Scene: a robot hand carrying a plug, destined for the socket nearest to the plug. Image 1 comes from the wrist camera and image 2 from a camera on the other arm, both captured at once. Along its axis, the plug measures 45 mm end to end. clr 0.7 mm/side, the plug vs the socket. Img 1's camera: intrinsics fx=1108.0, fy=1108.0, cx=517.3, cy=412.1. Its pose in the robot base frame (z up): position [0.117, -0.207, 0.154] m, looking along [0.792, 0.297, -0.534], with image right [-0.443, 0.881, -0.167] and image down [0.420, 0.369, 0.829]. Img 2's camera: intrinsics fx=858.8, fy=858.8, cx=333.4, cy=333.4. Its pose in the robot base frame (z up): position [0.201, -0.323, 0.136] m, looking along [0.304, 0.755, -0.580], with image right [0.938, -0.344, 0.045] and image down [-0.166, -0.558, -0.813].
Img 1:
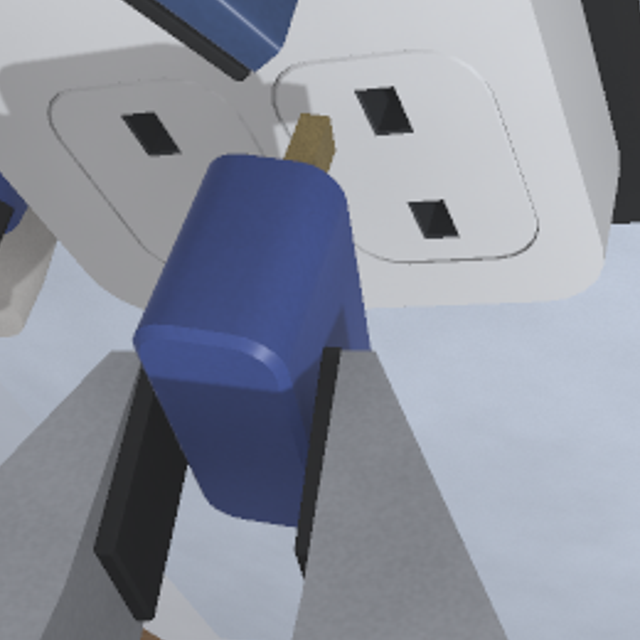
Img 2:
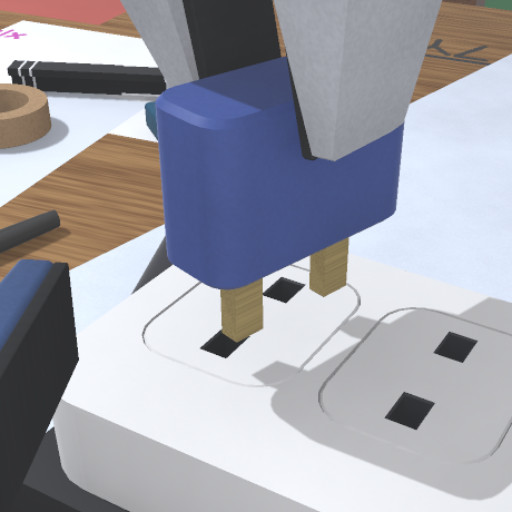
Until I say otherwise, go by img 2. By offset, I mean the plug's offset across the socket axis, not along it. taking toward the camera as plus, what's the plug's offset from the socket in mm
+9 mm

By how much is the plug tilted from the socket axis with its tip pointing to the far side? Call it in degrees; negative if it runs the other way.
0

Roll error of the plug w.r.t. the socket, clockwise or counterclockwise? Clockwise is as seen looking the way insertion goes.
clockwise

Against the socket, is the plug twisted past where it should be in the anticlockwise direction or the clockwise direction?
clockwise

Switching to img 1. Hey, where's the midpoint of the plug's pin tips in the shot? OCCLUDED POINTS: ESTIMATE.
[329, 186]

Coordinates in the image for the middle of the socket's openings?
[410, 168]

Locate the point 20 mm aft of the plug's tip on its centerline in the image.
[292, 292]

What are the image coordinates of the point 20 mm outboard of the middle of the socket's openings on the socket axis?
[379, 270]

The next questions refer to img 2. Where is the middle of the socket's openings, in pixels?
[255, 314]

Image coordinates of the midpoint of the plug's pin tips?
[286, 310]

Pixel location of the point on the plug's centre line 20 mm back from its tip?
[288, 215]

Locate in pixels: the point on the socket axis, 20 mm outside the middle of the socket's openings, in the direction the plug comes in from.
[254, 226]

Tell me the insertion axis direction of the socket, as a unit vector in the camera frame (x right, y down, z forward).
[-0.04, 0.81, 0.58]

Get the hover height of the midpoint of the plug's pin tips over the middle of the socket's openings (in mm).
7

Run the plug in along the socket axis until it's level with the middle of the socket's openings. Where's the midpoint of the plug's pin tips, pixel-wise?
[286, 339]

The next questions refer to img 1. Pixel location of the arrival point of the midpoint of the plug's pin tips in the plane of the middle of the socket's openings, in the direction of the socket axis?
[341, 153]

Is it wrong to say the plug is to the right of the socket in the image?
Yes

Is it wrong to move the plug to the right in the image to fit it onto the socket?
No
